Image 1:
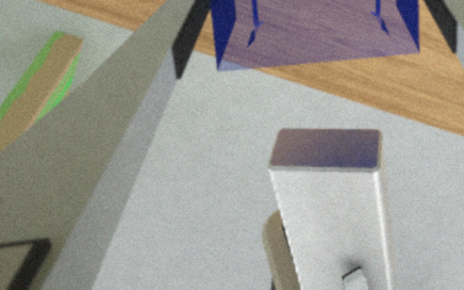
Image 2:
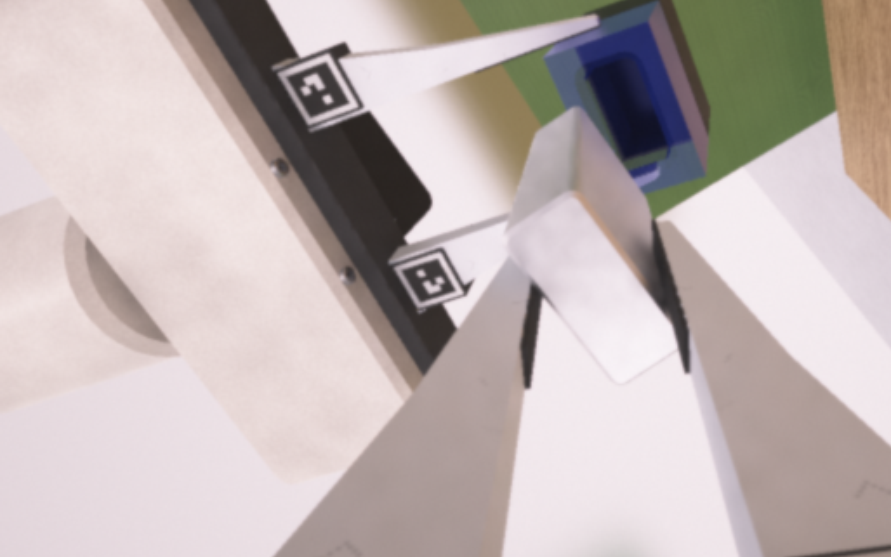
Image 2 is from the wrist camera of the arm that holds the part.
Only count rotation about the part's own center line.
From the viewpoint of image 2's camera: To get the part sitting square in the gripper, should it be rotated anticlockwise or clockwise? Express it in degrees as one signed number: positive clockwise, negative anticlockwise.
31
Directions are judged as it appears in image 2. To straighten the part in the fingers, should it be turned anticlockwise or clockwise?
clockwise
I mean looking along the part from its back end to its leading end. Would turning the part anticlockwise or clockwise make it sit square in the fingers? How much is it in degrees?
31° clockwise
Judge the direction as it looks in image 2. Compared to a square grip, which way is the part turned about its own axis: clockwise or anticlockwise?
anticlockwise
